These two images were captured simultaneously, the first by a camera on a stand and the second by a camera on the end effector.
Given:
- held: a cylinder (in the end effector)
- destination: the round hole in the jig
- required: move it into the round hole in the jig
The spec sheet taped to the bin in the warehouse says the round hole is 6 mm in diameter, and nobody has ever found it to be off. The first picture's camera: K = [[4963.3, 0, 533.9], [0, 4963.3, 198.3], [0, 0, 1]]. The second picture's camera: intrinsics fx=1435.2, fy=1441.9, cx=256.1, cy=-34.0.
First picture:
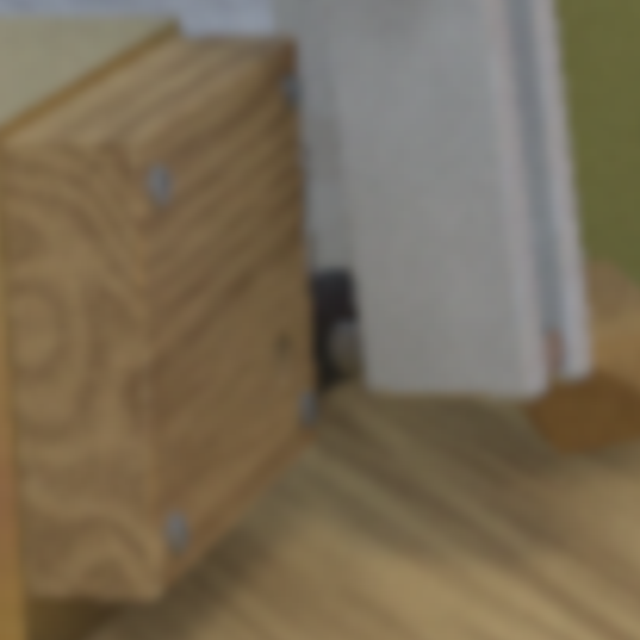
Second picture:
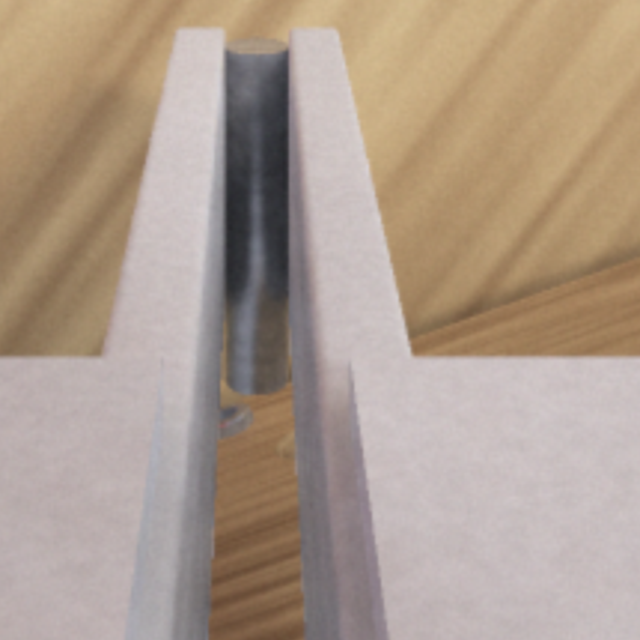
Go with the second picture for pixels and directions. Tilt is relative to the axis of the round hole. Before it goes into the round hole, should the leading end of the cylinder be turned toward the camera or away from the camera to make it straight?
toward
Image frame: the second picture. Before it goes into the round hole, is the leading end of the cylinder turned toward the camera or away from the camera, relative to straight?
away
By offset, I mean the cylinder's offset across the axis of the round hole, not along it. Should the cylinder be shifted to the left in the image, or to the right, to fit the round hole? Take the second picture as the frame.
It should be shifted to the right.
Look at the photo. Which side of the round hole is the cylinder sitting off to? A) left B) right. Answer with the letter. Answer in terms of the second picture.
A
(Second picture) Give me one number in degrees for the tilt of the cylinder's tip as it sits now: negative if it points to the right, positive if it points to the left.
+19.7°
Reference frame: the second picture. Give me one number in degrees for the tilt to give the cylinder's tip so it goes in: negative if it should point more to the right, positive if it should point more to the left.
-19.7°
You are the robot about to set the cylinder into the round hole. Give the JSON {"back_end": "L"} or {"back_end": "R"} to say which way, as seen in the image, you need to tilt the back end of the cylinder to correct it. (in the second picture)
{"back_end": "L"}
